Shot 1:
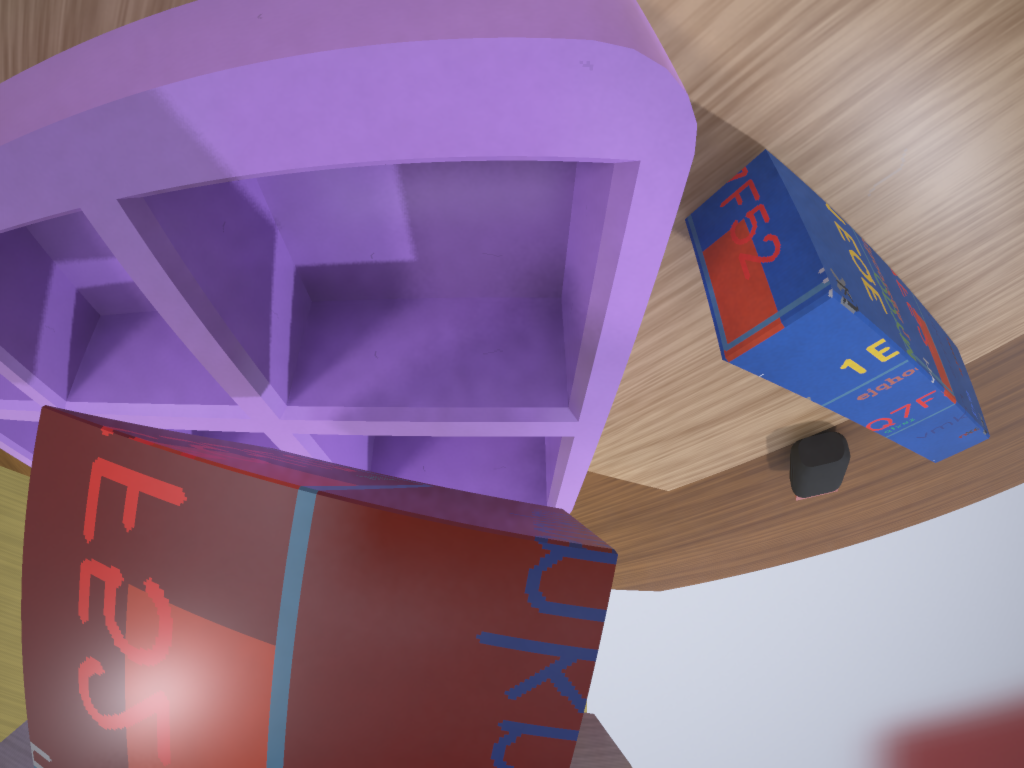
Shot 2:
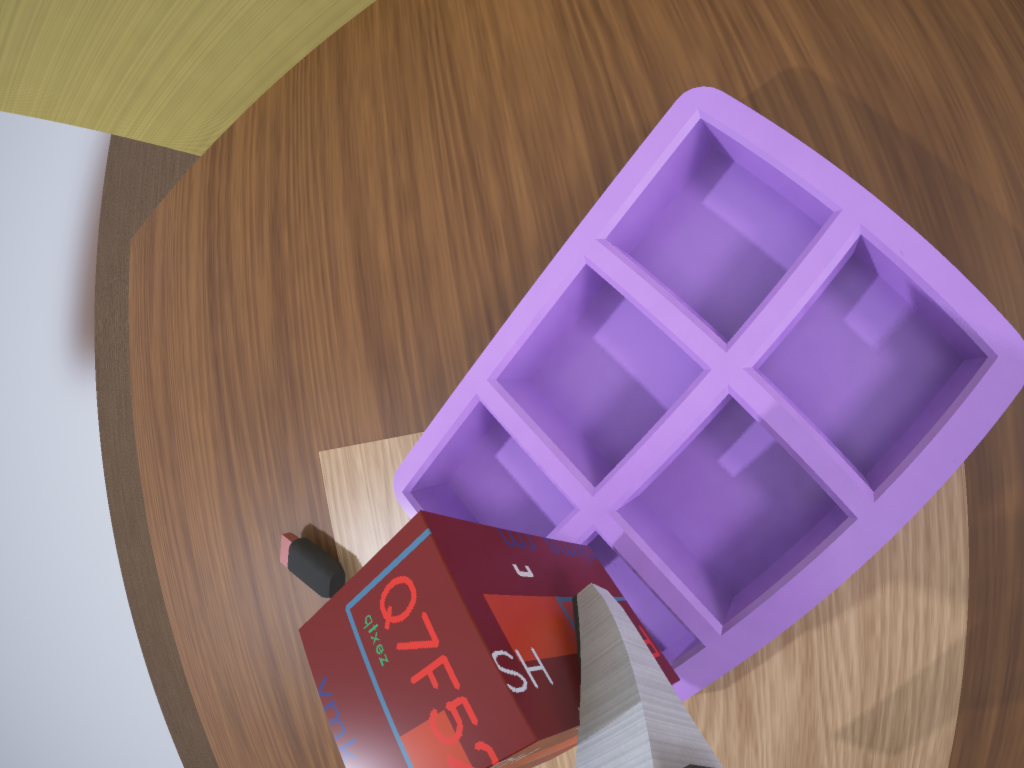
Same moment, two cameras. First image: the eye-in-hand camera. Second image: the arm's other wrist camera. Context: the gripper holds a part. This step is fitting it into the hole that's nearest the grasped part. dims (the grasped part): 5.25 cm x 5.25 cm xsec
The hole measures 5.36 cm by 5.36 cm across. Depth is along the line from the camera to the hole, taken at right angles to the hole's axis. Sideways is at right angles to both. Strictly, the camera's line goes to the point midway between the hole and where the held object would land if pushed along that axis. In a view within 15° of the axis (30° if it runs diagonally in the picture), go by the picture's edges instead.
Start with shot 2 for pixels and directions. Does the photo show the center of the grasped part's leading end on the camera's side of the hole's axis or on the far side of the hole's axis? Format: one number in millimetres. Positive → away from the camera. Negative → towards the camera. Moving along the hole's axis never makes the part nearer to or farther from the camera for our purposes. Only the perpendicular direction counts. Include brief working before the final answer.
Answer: Shot 2: leading end at [571, 656], hole at [593, 631]
Shot 1: leading end at [360, 478], hole at [391, 332]
Let g be the gap along the axis, d the offset away from shot 2's camera, and s the offset to the right in shot 2
s ≈ 0.7 mm
In shot 2 it looks 10.8 mm out along the axis: 0.56 g + 0.83 d = 10.8
In shot 1 it looks 17.6 mm out along the axis: 0.83 g - 0.22 d - 0.51 s = 17.6
Solving: g = 21.3 mm, d = -1.3 mm
=> -1.3

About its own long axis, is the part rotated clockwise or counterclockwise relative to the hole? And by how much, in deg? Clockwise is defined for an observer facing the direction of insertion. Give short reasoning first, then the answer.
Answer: Across its leading end, its midline runs from [533, 592] to [613, 724]
Matched to the hole, that would run from [533, 592] to [613, 724]
So it's rolled about 0°
=> 0°

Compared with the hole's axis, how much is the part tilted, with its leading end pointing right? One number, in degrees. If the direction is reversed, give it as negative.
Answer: +17

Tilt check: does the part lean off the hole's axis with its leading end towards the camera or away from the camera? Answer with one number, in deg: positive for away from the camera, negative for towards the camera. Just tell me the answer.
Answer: +13

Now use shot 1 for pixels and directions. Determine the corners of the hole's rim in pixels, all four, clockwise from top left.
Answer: [135, 208], [617, 175], [568, 417], [285, 415]

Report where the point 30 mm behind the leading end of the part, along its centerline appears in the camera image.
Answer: [325, 703]

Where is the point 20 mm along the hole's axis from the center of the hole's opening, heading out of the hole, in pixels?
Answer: [373, 469]

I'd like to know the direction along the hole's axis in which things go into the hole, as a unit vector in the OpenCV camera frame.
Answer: [0.00, -0.87, 0.49]

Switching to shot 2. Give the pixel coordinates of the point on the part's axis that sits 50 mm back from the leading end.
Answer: [471, 671]

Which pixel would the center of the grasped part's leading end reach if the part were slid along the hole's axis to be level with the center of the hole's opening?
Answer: [597, 630]

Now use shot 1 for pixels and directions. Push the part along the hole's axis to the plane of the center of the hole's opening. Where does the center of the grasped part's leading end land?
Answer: [380, 330]
